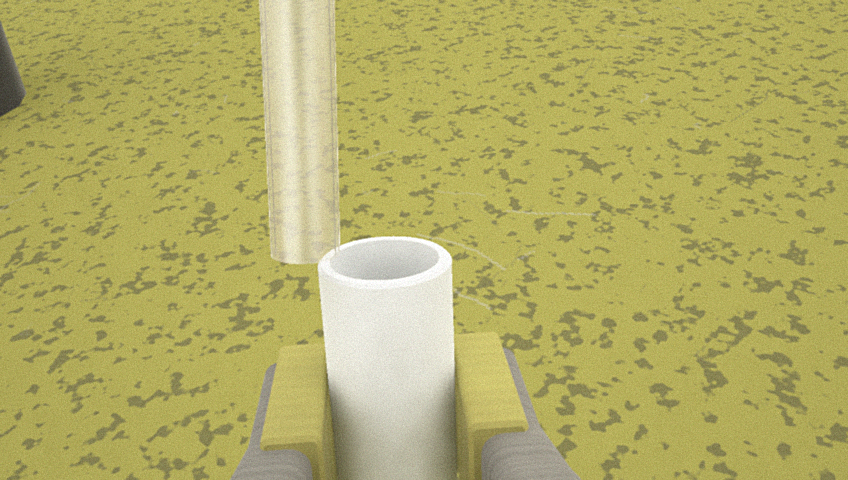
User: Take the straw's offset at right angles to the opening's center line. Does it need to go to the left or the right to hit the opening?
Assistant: right
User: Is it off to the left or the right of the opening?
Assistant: left
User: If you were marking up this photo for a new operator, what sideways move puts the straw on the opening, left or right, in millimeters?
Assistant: Right, 8.9 mm
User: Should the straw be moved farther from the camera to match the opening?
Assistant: Yes
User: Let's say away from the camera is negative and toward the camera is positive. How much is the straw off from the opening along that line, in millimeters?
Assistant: +4.5 mm
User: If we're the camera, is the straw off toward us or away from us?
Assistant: toward us
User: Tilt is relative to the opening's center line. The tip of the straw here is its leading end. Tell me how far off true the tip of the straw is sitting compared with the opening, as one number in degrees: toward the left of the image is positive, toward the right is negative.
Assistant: 3°
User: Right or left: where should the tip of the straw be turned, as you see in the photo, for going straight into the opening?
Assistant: right
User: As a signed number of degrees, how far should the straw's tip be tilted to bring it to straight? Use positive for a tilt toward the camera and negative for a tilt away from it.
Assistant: -6°
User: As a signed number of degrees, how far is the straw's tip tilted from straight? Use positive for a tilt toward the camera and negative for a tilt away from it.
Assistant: +6°
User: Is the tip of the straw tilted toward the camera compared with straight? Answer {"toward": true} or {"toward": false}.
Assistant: {"toward": true}
